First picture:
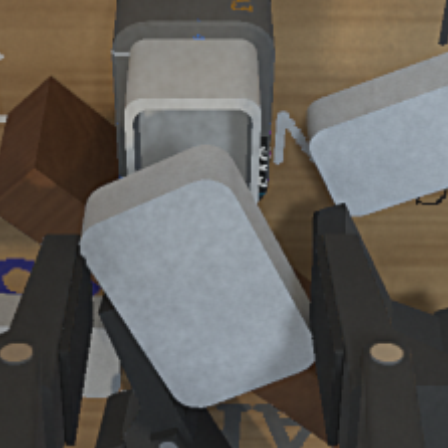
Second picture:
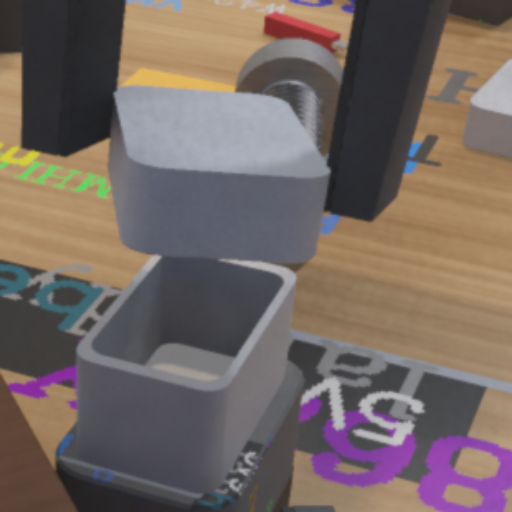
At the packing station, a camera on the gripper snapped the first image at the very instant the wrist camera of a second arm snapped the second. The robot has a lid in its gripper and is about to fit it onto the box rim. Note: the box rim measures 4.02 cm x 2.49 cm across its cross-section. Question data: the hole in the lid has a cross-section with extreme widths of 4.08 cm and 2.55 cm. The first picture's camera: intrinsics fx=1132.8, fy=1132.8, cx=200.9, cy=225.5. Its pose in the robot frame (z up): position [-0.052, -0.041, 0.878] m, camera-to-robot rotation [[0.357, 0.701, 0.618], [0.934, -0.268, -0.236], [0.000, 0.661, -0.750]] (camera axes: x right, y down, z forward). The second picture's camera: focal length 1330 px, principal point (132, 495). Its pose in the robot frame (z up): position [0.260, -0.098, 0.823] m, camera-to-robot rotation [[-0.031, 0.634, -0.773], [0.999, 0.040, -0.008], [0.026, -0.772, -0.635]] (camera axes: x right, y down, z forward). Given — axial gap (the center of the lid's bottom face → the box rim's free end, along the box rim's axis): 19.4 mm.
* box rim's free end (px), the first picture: (193, 185)
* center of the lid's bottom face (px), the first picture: (201, 261)
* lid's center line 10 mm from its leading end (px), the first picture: (202, 293)
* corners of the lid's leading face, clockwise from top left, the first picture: (75, 197), (219, 134), (320, 320), (186, 371)
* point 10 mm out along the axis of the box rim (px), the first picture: (192, 219)
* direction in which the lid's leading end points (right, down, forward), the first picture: [0.00, -0.53, 0.85]
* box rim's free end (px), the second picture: (191, 311)
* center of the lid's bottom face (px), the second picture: (204, 208)
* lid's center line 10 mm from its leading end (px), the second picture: (212, 142)
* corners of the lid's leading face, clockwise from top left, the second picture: (105, 158), (272, 170), (322, 266), (122, 254)
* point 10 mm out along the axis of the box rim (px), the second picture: (194, 256)
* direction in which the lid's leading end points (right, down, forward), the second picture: [-0.09, 0.86, 0.51]
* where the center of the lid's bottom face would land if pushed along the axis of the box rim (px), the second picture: (197, 318)
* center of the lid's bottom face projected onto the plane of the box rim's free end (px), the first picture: (201, 191)
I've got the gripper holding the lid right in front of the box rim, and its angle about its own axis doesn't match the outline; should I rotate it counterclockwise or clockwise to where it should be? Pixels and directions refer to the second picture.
Rotate it 26° clockwise.
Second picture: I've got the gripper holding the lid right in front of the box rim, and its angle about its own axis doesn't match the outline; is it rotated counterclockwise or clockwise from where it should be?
It's rotated 26° counterclockwise from where it should be.
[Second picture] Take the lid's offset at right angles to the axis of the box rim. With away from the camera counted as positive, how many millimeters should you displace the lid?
2.1 mm
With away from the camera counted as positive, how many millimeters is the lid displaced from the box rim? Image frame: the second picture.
-2.1 mm
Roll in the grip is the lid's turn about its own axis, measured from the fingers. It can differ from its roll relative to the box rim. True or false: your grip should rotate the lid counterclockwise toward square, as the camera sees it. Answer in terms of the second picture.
False
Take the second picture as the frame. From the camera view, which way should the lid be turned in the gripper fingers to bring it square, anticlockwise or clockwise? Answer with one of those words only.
clockwise
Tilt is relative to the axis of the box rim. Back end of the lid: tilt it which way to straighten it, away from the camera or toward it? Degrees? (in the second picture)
Toward the camera, 9°
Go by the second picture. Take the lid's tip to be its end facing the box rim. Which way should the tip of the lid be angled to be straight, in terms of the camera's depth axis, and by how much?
Away from the camera, 9°
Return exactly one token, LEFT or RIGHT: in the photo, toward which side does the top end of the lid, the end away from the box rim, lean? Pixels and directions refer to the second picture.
RIGHT
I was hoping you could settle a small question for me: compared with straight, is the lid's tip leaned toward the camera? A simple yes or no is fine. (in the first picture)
No
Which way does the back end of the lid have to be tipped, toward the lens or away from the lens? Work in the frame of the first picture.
Away from the lens
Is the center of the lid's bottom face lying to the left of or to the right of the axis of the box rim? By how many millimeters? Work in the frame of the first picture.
1.7 mm right
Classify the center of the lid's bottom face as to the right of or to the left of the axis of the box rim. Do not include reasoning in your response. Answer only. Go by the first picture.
right
